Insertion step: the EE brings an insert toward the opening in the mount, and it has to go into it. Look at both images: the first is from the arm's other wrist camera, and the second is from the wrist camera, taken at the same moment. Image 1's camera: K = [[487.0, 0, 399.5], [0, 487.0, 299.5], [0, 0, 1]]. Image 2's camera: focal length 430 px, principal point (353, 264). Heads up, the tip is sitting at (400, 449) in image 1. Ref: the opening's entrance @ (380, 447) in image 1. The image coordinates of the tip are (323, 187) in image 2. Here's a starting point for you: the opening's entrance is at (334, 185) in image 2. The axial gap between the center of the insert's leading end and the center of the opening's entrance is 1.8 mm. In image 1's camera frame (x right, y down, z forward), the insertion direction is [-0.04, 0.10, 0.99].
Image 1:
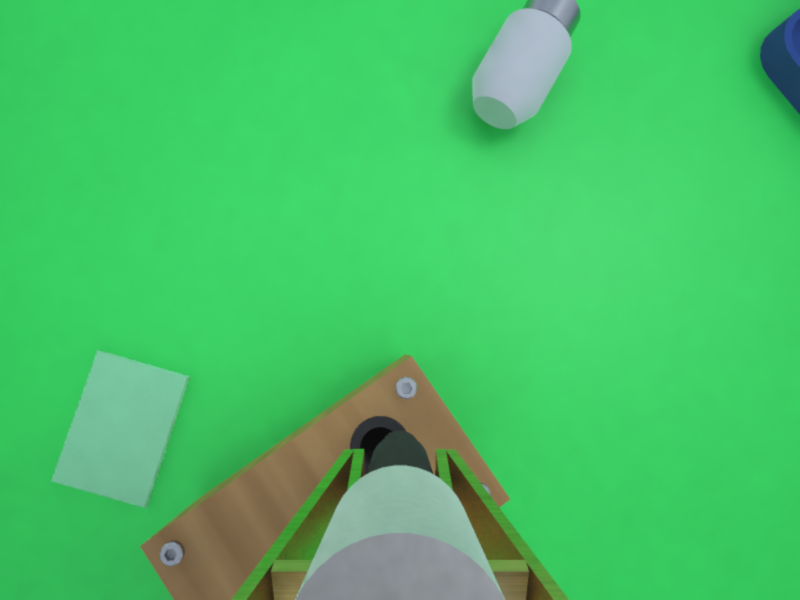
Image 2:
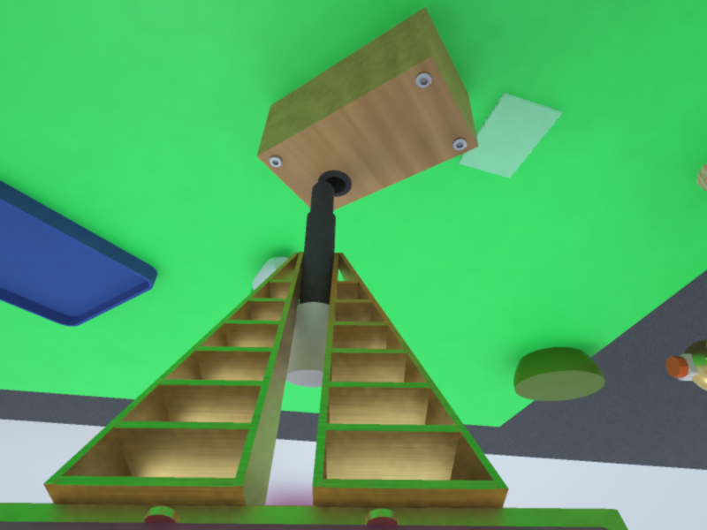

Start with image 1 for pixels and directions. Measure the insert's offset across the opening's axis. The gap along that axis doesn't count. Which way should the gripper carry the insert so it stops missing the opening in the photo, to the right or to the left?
It should carry it to the left.

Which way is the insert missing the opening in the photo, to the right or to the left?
It's missing it to the right.

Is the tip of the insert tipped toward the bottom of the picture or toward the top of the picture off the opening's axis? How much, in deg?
2° down

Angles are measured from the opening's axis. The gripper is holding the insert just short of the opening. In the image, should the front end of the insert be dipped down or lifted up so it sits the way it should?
up

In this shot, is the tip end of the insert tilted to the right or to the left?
It's tilted to the right.

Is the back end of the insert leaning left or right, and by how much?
Left, 2°

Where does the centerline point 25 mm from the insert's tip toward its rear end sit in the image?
(400, 472)

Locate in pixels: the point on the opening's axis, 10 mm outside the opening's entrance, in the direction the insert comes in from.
(380, 456)

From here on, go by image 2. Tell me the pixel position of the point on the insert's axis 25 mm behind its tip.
(320, 234)

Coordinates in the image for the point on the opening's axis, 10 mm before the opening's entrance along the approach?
(332, 202)

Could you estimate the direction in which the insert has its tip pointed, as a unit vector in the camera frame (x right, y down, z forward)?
[0.01, -0.83, 0.56]

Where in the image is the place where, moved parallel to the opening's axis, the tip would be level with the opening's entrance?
(323, 184)

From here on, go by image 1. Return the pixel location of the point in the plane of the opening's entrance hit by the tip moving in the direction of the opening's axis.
(399, 448)

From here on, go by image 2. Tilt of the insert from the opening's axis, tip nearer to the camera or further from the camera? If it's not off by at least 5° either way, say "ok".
ok
